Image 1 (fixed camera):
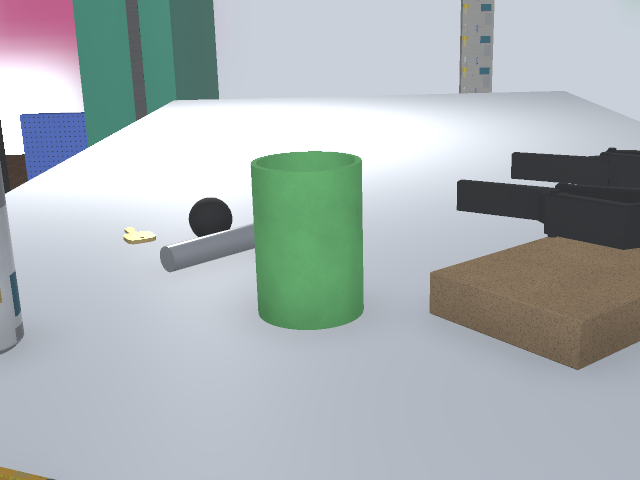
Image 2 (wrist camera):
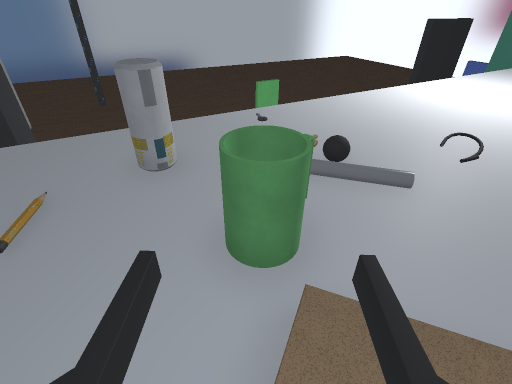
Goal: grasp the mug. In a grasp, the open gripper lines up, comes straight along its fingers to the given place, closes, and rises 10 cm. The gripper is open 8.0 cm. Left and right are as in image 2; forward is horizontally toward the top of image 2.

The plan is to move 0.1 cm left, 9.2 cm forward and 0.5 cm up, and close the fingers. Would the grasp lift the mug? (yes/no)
no

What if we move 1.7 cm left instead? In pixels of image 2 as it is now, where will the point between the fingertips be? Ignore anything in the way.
[215, 265]

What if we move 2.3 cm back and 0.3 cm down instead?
[256, 324]

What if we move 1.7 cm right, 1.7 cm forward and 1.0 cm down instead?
[291, 252]

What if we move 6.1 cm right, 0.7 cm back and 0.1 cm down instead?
[414, 282]
